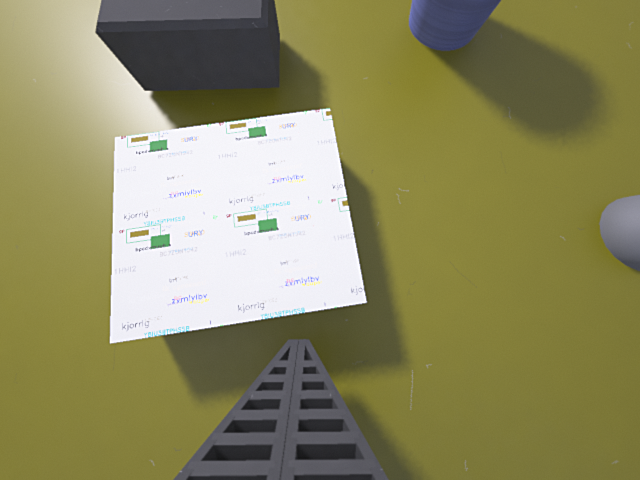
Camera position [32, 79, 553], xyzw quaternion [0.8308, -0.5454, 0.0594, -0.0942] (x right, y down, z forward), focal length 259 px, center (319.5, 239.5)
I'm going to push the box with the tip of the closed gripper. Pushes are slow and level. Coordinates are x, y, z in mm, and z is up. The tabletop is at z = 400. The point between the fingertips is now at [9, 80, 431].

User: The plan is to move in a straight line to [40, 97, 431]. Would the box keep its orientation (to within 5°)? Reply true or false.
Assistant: false
